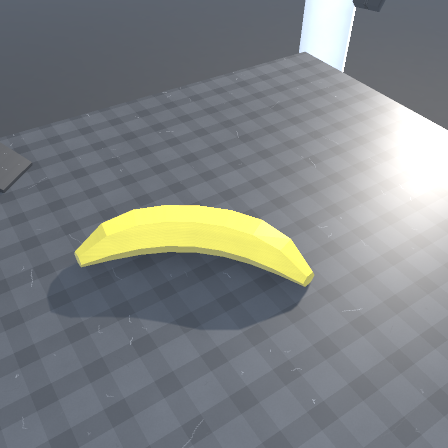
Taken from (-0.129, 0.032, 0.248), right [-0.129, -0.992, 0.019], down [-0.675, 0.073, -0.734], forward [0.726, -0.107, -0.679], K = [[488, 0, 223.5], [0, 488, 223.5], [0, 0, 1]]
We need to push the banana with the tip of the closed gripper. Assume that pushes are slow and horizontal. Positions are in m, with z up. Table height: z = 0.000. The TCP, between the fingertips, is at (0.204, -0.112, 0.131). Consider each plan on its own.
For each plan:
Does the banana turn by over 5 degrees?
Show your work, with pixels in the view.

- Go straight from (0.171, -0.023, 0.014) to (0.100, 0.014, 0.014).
Center of mass: (196, 237)
Path: (237, 179) to (199, 247)
Looking along the push, its line passes 0.006 m left of the center of mass.
Pushing on the left turns it clockwise.
Answer: Yes

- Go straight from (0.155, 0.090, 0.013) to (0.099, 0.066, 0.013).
Center of mass: (196, 237)
Path: (90, 203) to (121, 255)
Looking along the push, its line passes 0.051 m right of the center of mass.
Pushing on the right turns it counterclockwise.
Answer: Yes
